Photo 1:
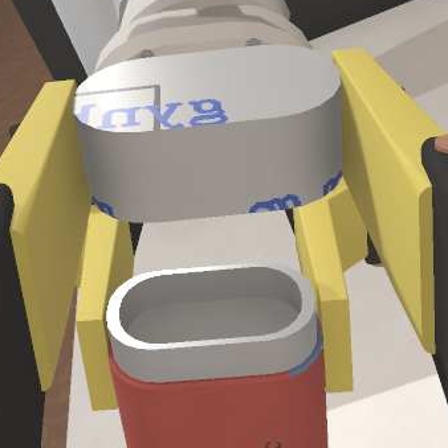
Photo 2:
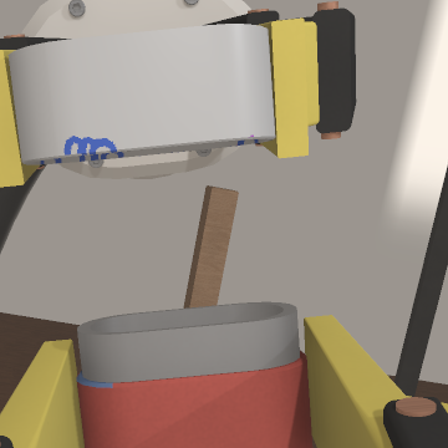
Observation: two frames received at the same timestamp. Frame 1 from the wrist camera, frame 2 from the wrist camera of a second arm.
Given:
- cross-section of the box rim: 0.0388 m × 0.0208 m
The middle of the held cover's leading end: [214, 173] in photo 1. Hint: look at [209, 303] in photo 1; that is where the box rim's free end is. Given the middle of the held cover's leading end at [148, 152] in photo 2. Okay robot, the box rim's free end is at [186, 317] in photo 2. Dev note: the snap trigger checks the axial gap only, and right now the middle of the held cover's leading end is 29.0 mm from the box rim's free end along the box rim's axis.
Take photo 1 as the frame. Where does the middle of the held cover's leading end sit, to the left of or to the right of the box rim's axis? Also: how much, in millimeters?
right, 3.8 mm
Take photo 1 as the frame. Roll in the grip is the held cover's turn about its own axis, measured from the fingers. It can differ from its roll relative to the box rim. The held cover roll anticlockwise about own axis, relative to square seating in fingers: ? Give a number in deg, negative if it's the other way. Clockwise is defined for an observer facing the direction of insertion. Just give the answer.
-1
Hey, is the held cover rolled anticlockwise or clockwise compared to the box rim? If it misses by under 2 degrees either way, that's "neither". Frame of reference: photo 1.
neither
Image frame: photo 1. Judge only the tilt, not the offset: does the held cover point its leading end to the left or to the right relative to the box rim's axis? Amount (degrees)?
0 degrees
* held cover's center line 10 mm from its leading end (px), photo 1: [209, 123]
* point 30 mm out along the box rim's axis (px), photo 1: [192, 170]
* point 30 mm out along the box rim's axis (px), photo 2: [170, 144]
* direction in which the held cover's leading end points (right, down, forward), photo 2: [0.10, 0.98, 0.18]
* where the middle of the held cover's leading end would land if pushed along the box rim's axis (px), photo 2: [165, 319]
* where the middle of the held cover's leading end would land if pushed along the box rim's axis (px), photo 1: [229, 301]
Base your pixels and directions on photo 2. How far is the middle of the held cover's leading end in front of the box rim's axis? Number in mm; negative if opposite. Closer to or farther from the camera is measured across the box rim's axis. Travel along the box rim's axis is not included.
+0.1
